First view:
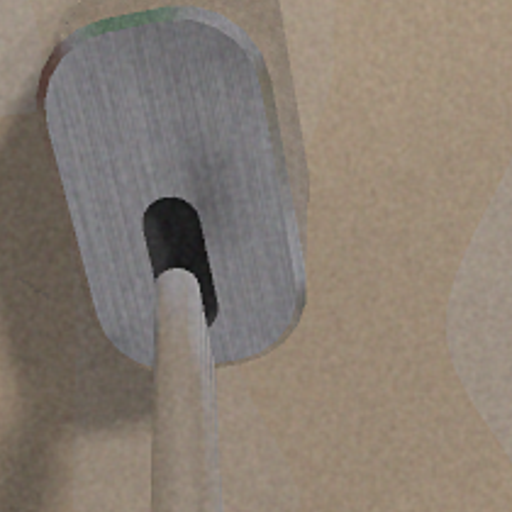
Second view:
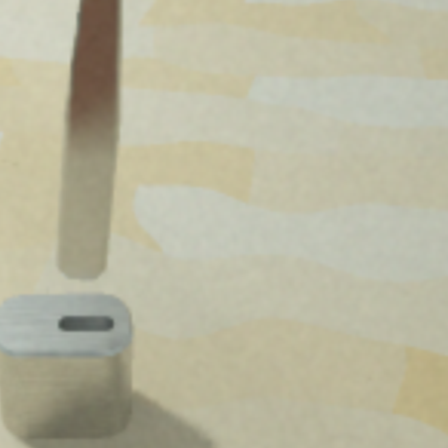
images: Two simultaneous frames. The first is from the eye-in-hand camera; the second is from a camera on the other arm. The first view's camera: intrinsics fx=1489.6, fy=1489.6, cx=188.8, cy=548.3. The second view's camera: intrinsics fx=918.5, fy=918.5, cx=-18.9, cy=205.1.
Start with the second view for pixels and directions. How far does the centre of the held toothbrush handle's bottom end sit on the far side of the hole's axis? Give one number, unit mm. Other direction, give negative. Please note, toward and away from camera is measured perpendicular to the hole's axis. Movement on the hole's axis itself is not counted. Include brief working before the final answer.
The second view: leading end at [80, 277], hole at [85, 323]
The first view: leading end at [185, 314], hole at [180, 266]
Let g be the gap along the axis, d the offset away from the second view's camera, and s the offset to the right in the second view
s ≈ -1.3 mm
In the second view it looks 13.2 mm out along the axis: 0.69 g + 0.72 d = 13.2
In the first view it looks 1.4 mm across the axis (right is positive): 0.93 d + 0.38 s = 1.4
Solving: g = 17.0 mm, d = 2.0 mm
=> 2.0
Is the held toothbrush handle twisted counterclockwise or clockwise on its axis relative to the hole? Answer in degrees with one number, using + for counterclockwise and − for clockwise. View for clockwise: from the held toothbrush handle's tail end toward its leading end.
-2
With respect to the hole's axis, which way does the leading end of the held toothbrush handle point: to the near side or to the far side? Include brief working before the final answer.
Leading end at [80, 277]
50 mm back along its center line: [91, 125]
If it were straight, that would be at [76, 132]
The difference has a component of 7.6 px to the far side
At about 2.24 px/mm, that's 7.6 / 2.24 = 3.4 mm
Its tail end leans asin(3.4 / 50) = 4° that way, so its leading end points to the near side
=> near side
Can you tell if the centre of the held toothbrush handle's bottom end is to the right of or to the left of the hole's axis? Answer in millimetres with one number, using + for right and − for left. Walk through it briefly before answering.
Leading end at [80, 277], hole at [85, 323]
Gap along the axis ≈ 17.0 mm
Pushed straight in, it lands at [81, 318]
Its miss has a component of 4.5 px left
Scale that way ≈ 3.4 px/mm
Offset = 4.5 / 3.4 = 1.3 mm
=> -1.3
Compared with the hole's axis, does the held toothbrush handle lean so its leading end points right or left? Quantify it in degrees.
left, 4°
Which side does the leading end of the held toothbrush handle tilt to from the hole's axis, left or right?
left
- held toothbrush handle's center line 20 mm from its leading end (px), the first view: [187, 416]
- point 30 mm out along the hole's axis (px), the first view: [157, 386]
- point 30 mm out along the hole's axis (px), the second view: [84, 247]
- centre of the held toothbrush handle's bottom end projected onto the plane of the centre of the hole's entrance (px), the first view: [196, 252]
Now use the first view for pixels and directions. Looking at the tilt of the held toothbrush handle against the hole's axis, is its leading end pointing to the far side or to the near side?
near side
